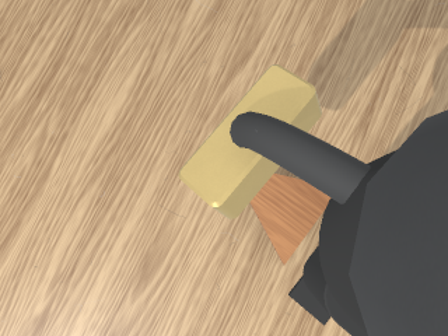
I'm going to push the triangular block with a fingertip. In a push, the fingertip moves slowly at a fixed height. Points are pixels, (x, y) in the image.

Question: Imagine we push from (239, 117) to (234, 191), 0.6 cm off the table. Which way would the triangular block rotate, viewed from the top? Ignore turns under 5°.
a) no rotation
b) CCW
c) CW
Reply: b
